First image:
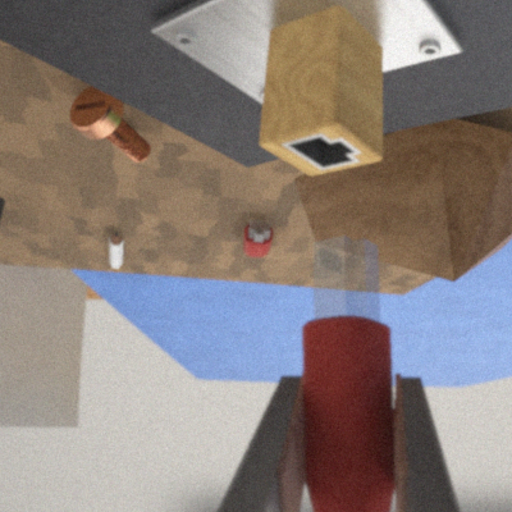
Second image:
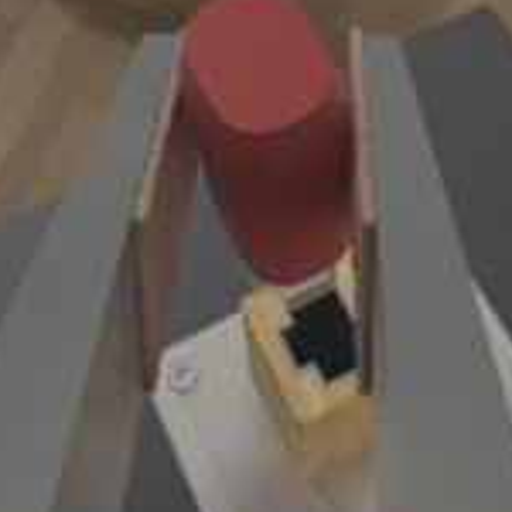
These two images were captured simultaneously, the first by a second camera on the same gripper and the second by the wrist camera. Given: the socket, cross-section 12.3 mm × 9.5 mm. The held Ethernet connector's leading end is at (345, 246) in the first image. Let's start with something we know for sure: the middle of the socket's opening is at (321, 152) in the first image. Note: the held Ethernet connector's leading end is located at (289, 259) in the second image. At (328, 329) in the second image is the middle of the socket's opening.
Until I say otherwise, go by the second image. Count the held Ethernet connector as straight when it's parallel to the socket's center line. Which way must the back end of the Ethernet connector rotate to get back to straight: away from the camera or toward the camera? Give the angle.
Away from the camera, 3°

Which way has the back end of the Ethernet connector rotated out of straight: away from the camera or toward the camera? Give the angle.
Toward the camera, 3°

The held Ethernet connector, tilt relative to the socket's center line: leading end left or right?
Right

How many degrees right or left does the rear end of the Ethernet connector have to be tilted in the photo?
3° right.

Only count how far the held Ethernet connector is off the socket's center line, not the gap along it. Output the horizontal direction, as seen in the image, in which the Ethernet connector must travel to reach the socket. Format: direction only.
right

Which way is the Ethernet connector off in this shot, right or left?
It's off to the left.

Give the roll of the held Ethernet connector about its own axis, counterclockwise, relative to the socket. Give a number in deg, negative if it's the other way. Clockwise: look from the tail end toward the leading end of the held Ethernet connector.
1

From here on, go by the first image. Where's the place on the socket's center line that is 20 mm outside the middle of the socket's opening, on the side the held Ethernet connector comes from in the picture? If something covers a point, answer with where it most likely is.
(318, 251)

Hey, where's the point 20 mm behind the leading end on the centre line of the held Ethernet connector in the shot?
(348, 352)

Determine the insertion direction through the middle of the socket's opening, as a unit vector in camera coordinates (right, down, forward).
[0.01, -0.99, 0.17]

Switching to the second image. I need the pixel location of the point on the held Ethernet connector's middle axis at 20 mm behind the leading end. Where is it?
(278, 192)

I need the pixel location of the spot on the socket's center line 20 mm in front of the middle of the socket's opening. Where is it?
(330, 270)

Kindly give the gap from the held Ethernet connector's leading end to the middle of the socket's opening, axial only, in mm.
18 mm

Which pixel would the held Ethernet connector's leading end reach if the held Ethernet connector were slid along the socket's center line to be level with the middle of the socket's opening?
(291, 314)

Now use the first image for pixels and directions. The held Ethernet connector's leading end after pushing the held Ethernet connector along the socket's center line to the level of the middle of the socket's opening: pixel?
(347, 156)

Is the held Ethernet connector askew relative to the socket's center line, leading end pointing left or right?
Left

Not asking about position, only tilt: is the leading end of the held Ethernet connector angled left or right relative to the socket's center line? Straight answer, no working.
Left
